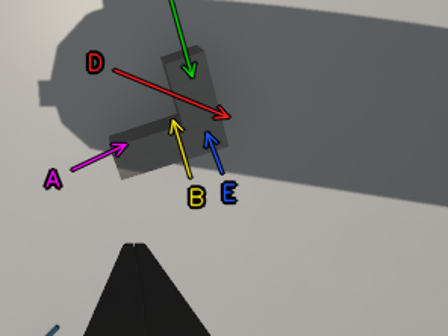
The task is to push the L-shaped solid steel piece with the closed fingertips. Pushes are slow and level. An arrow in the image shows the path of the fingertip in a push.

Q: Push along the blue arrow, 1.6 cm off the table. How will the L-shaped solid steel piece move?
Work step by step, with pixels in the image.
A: The push goes from (222, 173) to (207, 133).
In the image, it goes mostly up.
The center of mass is at (174, 121).
The push's line passes right of the center of mass.
Pushing up, right of the center of mass, turns it counterclockwise.
Answer: It slides, and turns counterclockwise by about 15° (seen from above).
